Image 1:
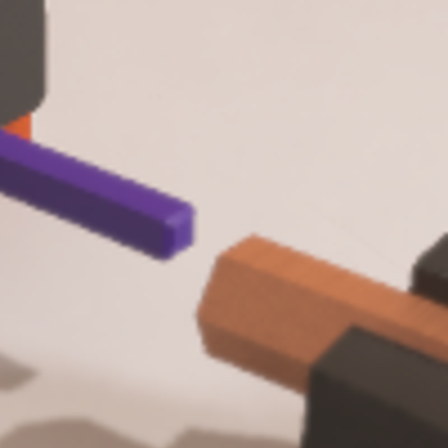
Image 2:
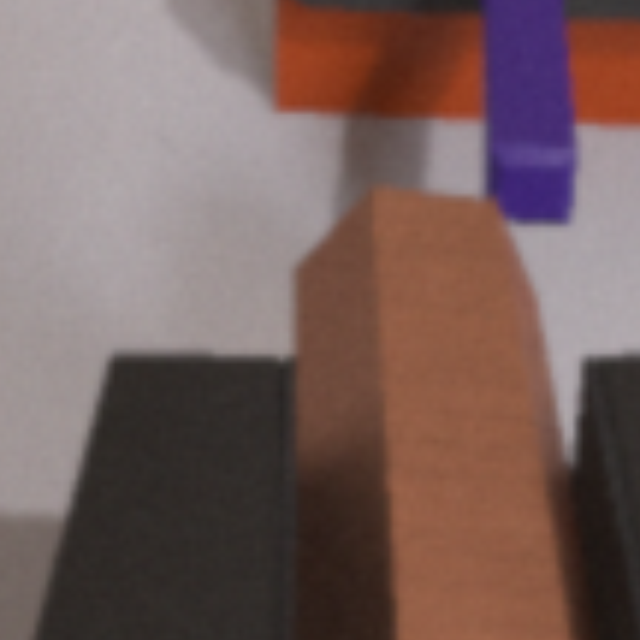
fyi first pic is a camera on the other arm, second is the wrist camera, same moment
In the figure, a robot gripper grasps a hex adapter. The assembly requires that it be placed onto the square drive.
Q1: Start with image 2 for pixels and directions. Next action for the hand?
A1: Swing the hex adapter's tail end 5° left, pivoting on its leading end. Turn it 7° counterclockwise, as seen from its tail end. Shift the hex adapter 0.008 m right and 0.001 m away from the camera. Then push it straight on.
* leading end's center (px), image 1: [227, 293]
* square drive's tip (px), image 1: [184, 236]
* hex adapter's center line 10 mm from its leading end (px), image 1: [299, 322]
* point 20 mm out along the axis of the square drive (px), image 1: [315, 293]
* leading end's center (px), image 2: [415, 280]
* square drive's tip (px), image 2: [530, 192]
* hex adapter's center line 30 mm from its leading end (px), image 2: [444, 599]
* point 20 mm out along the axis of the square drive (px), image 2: [537, 358]
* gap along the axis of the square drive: 0.012 m
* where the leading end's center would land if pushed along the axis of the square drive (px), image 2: [421, 185]
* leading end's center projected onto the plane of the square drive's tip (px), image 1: [147, 258]
